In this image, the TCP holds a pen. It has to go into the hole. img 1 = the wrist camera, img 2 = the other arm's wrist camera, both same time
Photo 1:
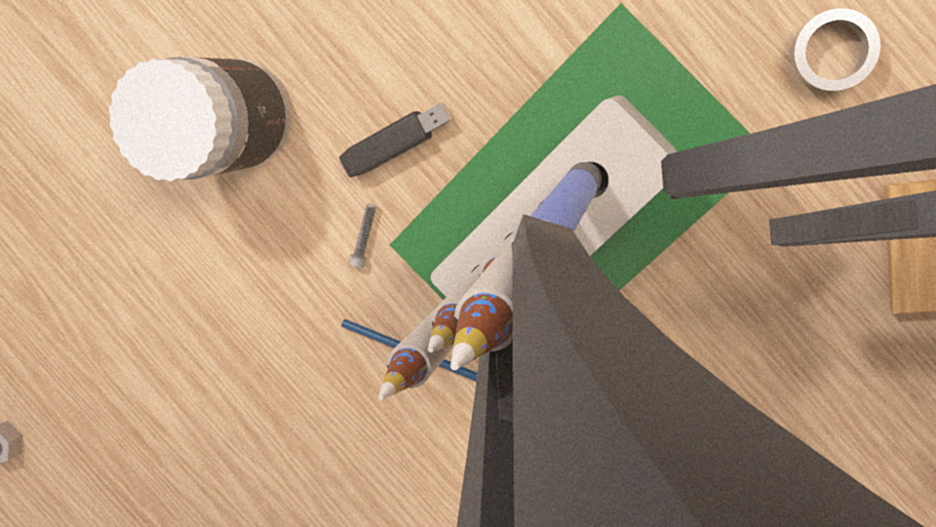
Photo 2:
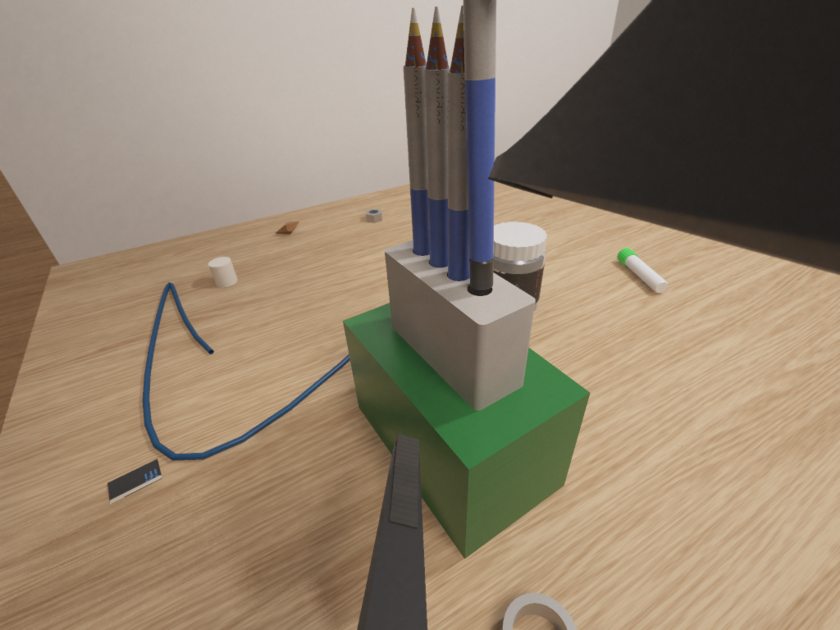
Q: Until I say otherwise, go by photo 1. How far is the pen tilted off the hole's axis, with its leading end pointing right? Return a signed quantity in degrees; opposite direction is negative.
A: 0.9
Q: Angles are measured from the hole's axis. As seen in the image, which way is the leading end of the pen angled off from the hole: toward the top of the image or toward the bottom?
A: top
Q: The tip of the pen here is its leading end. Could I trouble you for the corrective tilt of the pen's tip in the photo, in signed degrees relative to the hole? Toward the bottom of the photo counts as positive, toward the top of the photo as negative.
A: +3.0°
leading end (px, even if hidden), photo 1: (584, 178)
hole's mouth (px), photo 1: (590, 180)
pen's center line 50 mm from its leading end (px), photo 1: (558, 215)
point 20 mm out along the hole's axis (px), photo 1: (582, 189)
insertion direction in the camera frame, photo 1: [0.23, -0.21, 0.95]
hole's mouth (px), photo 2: (479, 289)
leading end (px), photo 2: (481, 286)
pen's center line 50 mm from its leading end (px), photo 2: (480, 161)
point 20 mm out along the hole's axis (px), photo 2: (481, 244)
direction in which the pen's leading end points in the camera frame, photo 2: [0.09, 0.82, 0.57]
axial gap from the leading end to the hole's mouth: 0.4 mm
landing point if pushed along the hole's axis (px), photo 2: (481, 287)
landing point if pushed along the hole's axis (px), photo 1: (584, 177)
